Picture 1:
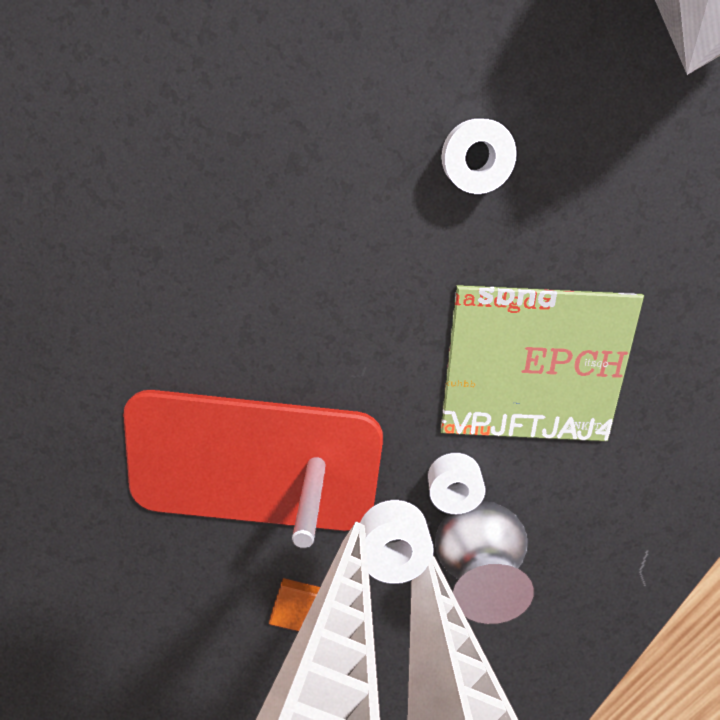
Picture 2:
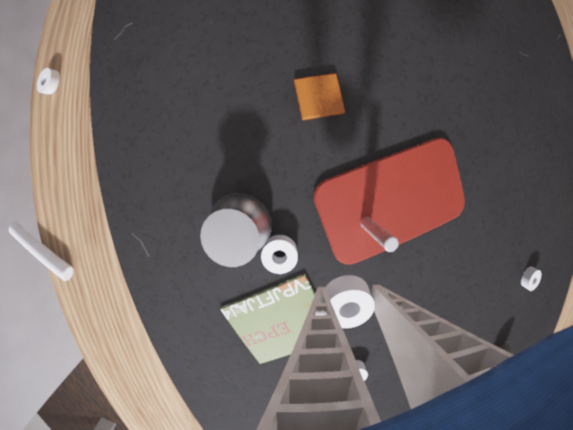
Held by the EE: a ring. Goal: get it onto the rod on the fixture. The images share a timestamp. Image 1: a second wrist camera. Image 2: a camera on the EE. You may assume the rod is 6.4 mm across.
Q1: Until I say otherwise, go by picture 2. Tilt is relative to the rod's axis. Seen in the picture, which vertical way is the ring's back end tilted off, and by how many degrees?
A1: Down, 8°
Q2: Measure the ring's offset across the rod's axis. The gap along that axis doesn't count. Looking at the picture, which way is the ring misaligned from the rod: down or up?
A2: Down
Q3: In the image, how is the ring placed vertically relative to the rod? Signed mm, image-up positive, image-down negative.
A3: -19.5 mm
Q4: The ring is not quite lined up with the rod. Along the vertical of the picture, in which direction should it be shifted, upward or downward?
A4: Upward
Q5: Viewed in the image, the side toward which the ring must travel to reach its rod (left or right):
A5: Right
